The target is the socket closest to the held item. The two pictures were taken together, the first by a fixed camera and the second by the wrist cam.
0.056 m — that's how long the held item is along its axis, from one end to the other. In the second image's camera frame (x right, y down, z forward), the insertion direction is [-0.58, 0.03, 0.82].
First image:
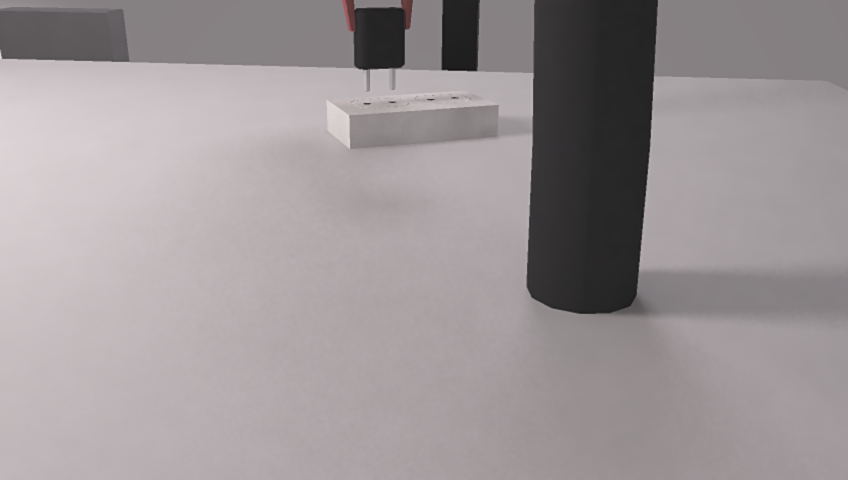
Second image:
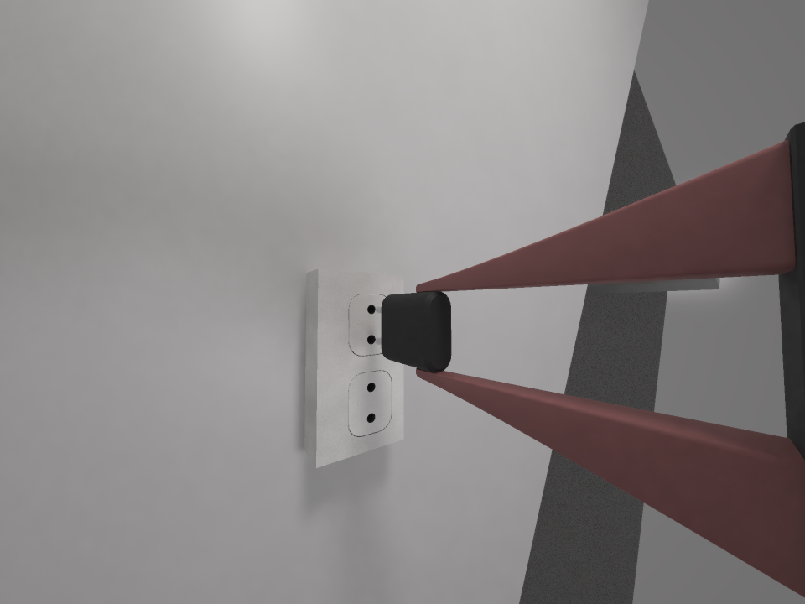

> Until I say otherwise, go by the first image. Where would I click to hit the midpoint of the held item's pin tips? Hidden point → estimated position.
[379, 90]
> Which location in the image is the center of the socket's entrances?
[379, 102]
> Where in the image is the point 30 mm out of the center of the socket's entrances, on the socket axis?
[379, 60]
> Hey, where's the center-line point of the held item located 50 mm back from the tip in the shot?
[379, 17]
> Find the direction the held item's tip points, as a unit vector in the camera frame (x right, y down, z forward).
[-0.01, 0.93, 0.36]
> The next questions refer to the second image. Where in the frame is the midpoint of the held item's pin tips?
[378, 325]
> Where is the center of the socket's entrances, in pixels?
[371, 324]
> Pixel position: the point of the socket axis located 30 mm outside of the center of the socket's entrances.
[397, 327]
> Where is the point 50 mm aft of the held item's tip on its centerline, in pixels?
[431, 331]
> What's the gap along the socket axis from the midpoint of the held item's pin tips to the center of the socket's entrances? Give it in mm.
9.1 mm
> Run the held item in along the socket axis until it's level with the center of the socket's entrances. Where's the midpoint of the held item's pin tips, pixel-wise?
[371, 324]
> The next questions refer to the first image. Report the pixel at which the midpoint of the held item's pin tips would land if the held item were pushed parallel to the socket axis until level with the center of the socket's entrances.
[380, 102]
